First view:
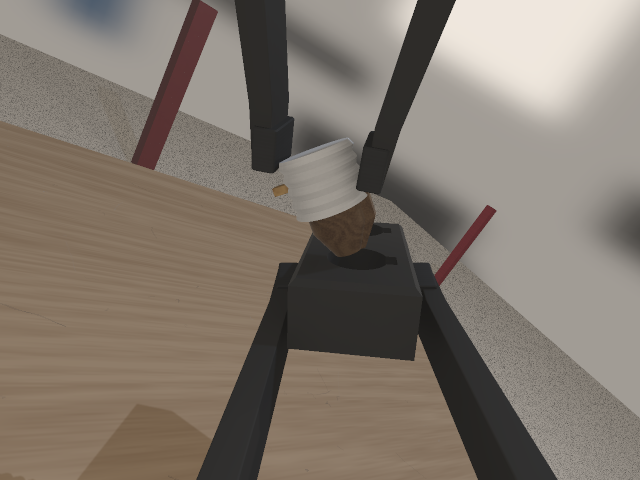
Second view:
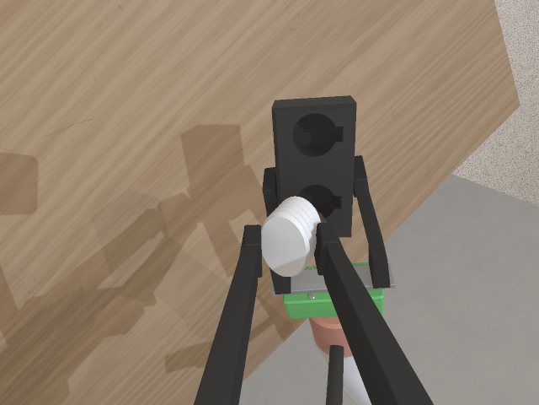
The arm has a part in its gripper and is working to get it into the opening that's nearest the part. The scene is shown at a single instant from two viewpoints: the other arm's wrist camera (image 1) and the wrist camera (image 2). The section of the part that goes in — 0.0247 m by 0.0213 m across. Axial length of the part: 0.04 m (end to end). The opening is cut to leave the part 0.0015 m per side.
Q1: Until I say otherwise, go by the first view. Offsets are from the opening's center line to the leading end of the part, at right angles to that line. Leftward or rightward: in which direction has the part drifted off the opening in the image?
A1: Leftward
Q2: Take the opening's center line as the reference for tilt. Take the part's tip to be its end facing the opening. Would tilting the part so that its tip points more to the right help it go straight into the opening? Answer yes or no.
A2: no
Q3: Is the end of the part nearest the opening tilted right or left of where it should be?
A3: right
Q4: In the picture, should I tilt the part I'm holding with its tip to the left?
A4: Yes
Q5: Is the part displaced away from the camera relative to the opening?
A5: No
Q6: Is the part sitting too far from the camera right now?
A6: No
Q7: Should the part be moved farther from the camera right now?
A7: Yes
